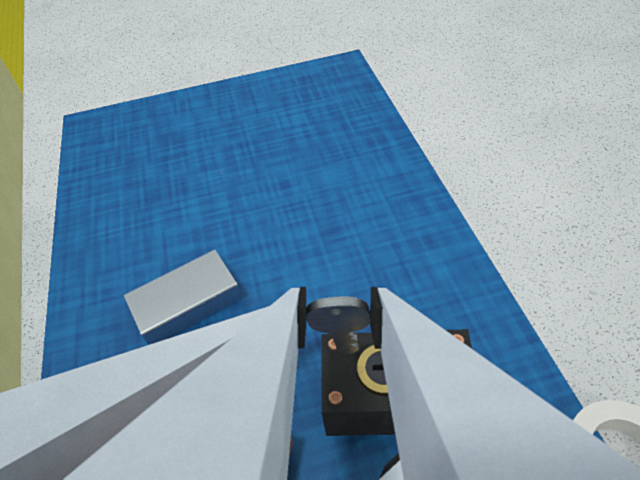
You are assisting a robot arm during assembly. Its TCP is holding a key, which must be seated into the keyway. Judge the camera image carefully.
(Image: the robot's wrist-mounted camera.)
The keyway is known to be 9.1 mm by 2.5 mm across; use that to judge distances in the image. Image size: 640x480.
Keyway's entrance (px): (384, 367)
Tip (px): (349, 350)
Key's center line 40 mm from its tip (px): (334, 305)
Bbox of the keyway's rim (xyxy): [372, 364, 395, 370]
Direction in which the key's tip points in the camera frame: [0.18, 0.55, 0.82]
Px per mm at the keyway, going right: 2.5
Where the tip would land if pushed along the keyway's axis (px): (350, 358)
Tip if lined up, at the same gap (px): (384, 360)
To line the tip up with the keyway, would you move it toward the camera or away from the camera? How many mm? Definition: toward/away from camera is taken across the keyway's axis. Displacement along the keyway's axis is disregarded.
Toward, 3.9 mm
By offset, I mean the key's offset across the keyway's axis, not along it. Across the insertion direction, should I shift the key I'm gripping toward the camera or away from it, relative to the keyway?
I should shift it toward the camera.
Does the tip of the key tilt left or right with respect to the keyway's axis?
Right
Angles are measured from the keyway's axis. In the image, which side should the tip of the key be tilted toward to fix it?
Left
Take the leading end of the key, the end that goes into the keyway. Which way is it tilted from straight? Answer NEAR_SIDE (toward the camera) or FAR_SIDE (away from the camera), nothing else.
FAR_SIDE
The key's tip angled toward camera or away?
away
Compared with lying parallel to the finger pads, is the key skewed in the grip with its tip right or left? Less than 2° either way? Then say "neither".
Right
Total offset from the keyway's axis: 14.0 mm
